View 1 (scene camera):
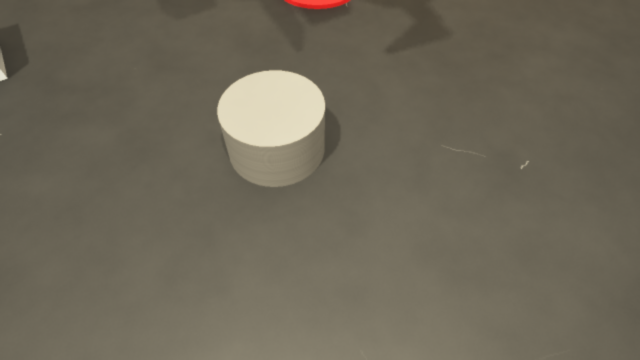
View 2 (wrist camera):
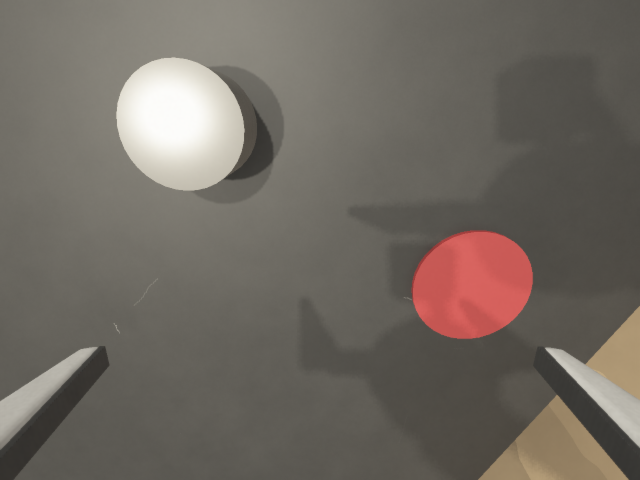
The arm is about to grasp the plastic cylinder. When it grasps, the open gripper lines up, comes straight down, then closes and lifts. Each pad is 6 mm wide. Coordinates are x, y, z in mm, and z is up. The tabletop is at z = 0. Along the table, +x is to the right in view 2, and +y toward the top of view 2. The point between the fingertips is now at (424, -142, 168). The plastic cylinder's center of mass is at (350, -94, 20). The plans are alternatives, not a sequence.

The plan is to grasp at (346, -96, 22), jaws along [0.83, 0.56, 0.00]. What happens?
It's held firmly, and lifts cleanly.

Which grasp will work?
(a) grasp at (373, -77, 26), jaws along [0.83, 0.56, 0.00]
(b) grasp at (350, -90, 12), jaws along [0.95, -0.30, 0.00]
(b)

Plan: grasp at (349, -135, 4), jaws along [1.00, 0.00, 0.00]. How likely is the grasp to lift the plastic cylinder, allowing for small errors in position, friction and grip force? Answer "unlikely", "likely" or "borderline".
unlikely

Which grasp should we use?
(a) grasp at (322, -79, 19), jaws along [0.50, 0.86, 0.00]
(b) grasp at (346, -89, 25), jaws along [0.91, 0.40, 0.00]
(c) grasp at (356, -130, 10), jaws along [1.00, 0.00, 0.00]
(b)

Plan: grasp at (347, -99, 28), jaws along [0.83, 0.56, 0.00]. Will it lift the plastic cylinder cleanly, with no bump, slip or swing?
Yes

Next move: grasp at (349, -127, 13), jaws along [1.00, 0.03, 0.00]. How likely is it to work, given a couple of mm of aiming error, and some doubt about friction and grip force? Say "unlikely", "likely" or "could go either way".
unlikely

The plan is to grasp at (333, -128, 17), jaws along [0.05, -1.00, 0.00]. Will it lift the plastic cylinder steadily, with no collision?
No

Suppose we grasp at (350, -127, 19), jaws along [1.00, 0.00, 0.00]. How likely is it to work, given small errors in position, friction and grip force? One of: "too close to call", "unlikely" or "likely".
unlikely

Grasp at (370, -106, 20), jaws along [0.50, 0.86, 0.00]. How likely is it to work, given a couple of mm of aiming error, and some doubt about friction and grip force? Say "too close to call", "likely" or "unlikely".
too close to call
